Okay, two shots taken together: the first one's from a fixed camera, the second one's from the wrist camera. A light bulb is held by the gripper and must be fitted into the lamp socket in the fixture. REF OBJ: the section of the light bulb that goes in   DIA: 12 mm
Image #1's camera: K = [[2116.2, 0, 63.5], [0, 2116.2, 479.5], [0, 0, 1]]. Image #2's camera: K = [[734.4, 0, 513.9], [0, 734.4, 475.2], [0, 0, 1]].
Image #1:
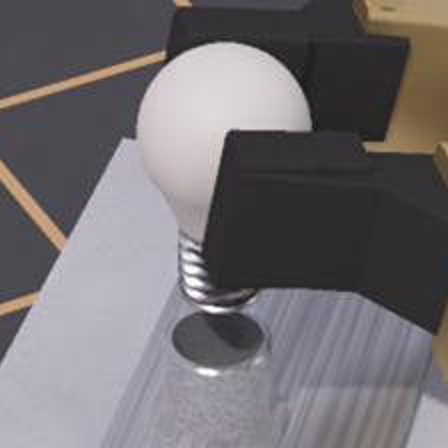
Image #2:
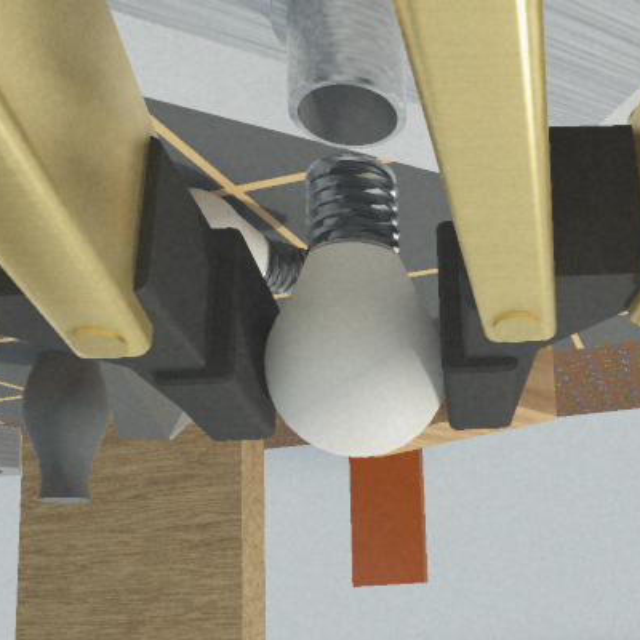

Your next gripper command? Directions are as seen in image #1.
It's lined up and straight, so guide it straight in.
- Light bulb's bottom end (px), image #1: (221, 288)
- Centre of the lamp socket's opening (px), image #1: (217, 337)
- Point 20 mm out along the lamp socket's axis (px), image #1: (219, 221)
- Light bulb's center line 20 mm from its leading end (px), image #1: (223, 168)
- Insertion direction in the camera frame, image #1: [0.04, 0.73, 0.68]
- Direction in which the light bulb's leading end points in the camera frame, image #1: [0.04, 0.73, 0.69]
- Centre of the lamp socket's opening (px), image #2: (348, 117)
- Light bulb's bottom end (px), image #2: (351, 176)
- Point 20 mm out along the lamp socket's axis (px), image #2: (352, 259)
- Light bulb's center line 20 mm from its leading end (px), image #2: (356, 323)
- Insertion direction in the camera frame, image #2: [-0.06, -0.99, 0.14]
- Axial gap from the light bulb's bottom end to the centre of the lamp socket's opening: 8.7 mm
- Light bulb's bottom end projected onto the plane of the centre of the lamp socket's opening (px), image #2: (349, 115)
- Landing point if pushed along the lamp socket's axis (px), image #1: (220, 338)

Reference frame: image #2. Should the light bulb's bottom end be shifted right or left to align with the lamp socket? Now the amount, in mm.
Left, 0.2 mm
